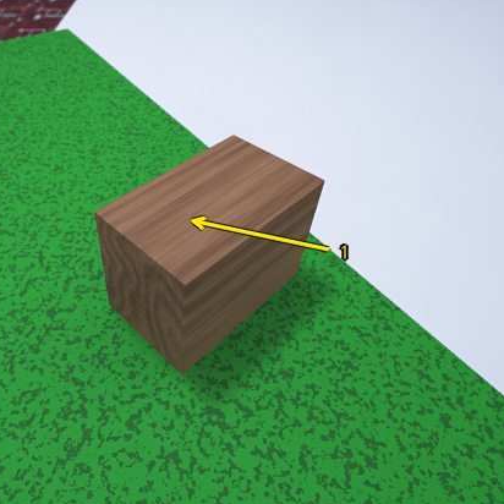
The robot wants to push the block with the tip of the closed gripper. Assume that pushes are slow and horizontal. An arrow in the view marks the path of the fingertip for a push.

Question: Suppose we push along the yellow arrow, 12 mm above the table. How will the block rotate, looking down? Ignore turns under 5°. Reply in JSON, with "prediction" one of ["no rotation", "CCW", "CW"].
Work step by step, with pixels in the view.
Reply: The push goes from [327, 249] to [193, 220].
In the view, it goes mostly left.
The center of mass is at [209, 246]. Projected to the push's height, it's at [207, 272].
The push's line passes above the center of mass.
Pushing left, above the center of mass, turns it counterclockwise.
Answer: {"prediction": "CCW"}
